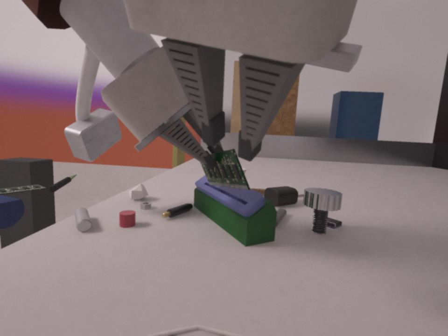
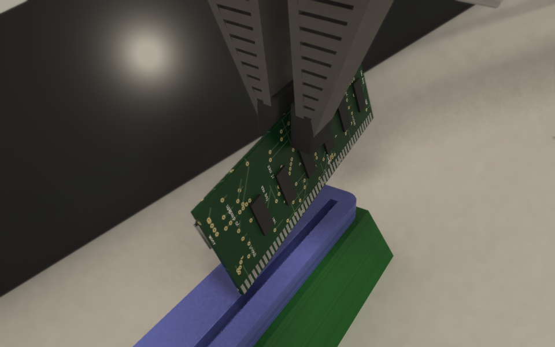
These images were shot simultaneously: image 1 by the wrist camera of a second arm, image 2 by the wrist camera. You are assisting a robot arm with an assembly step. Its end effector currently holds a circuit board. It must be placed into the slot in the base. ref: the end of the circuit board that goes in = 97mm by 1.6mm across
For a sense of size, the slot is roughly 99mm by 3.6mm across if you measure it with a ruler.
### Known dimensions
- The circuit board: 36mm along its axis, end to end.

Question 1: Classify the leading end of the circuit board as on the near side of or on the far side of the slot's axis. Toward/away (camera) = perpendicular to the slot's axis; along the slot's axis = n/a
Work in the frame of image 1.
Near side
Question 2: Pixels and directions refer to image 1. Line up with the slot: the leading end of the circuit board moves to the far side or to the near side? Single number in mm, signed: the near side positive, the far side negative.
-30
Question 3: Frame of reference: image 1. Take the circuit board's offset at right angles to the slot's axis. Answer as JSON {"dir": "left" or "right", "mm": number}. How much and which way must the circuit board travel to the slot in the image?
{"dir": "left", "mm": 6}
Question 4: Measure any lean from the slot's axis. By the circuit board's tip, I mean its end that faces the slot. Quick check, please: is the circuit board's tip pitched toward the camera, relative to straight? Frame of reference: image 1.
Yes
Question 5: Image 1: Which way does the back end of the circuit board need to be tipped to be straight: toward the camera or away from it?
The back end needs to be tipped toward the camera.
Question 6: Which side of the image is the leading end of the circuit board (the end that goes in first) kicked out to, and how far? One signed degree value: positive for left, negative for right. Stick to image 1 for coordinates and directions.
7°
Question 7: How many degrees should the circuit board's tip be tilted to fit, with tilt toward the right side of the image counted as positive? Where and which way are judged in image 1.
7°
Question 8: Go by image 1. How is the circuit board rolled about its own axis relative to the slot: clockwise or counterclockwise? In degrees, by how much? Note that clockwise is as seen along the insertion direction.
1 degree clockwise
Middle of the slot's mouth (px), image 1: x=222, y=191
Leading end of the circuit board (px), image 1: x=226, y=186
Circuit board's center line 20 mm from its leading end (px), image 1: x=218, y=168
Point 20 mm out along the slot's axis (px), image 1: x=214, y=177
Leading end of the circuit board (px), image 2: x=318, y=191
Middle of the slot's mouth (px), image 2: x=267, y=272
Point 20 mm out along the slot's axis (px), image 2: x=262, y=228
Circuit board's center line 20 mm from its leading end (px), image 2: x=303, y=148
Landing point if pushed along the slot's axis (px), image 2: x=318, y=227
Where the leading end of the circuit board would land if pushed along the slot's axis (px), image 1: x=233, y=200
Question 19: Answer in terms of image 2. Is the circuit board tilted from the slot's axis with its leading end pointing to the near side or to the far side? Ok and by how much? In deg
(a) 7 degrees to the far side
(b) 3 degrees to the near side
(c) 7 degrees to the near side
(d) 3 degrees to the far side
d
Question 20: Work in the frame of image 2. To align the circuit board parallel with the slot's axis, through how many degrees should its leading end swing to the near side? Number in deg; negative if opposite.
+3
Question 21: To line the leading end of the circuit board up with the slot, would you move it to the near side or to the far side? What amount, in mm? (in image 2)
23 mm to the near side
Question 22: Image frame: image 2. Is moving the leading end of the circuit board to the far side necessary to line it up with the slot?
No
